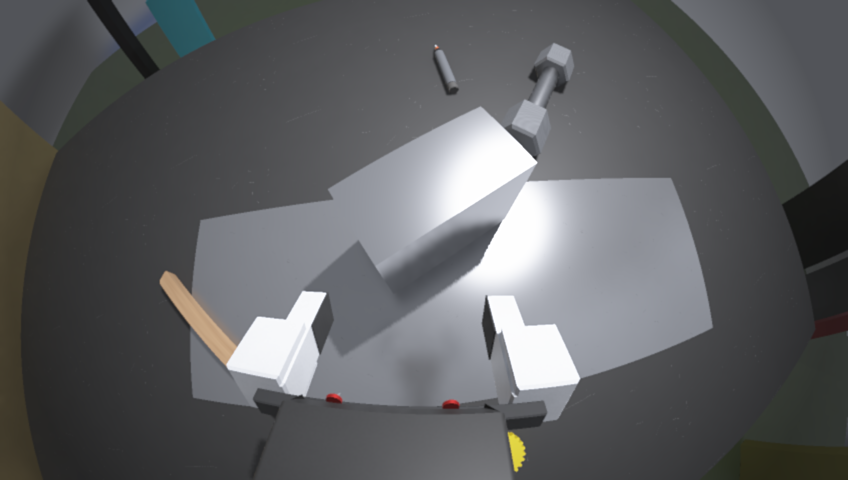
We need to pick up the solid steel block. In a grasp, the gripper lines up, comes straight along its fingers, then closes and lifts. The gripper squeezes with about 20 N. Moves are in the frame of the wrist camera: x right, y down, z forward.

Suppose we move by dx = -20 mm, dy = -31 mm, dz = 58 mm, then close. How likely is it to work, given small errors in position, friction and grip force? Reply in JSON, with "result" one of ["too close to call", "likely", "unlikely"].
{"result": "unlikely"}

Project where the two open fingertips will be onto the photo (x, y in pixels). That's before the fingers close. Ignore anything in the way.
(327, 241) and (435, 242)
